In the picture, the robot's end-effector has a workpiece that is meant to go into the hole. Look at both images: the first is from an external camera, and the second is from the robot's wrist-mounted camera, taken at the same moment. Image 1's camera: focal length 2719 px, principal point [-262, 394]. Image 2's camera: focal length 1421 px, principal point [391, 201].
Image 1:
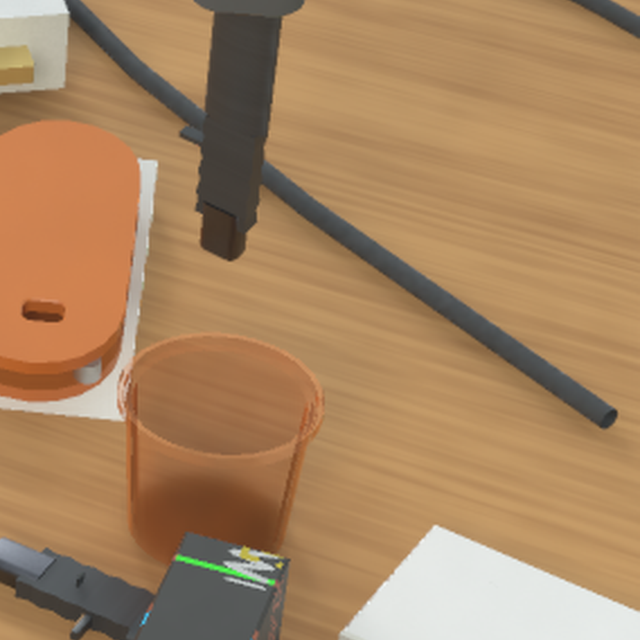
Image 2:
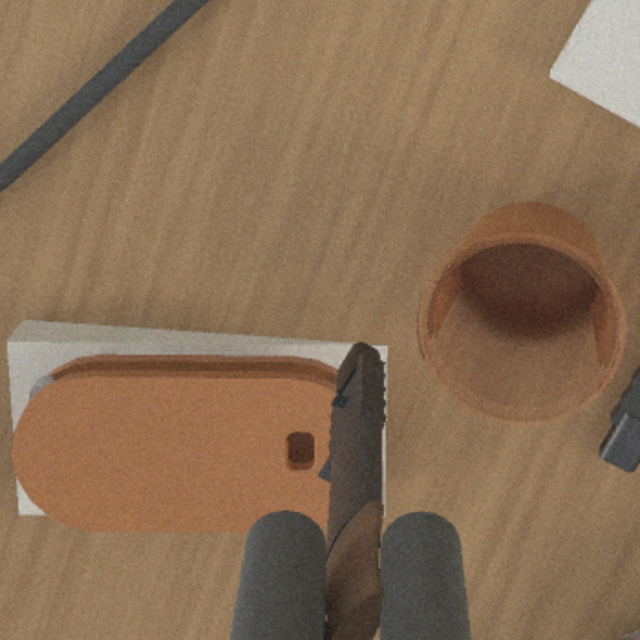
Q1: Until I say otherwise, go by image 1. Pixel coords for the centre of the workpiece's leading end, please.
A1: [222, 247]

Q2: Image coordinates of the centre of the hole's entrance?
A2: [43, 310]

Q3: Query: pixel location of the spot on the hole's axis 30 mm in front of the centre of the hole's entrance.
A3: [48, 188]

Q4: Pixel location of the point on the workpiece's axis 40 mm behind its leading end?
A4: [242, 65]

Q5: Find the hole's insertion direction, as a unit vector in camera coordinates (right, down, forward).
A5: [0.05, 0.68, 0.73]

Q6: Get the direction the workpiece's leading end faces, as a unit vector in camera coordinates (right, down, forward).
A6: [0.05, 0.68, 0.73]

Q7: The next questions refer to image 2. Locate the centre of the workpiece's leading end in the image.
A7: [358, 363]

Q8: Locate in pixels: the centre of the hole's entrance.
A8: [300, 451]

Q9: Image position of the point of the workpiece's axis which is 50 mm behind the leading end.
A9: [354, 528]

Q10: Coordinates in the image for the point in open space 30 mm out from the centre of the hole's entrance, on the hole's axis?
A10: [291, 537]

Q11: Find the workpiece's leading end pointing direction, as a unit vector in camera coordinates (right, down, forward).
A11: [-0.01, -0.29, 0.96]

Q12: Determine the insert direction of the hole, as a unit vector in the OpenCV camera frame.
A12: [-0.01, -0.29, 0.96]

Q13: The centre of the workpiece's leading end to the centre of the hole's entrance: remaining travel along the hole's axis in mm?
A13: 29.9 mm

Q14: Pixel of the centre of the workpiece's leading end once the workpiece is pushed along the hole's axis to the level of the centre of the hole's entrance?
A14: [360, 295]

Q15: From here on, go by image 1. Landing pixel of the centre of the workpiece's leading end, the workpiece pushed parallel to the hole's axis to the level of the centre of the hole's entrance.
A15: [208, 369]

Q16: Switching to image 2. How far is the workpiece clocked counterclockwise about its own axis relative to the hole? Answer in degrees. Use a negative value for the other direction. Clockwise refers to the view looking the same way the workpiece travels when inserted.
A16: -29

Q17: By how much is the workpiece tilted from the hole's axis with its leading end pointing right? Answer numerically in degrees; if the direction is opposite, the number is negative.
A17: 0

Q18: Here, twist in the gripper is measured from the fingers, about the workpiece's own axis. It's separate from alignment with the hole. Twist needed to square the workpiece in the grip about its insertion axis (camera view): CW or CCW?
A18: CCW

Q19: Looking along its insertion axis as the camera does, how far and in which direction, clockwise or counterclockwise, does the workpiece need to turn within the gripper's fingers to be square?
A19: It needs to turn 29° counterclockwise in the fingers.

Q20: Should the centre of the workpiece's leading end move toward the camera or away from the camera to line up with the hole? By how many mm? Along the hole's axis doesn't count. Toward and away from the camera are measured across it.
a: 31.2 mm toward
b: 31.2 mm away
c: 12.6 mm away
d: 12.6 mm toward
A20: b

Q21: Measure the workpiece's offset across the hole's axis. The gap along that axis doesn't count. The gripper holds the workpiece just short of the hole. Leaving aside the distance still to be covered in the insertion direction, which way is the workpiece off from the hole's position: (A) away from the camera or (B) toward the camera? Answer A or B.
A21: B
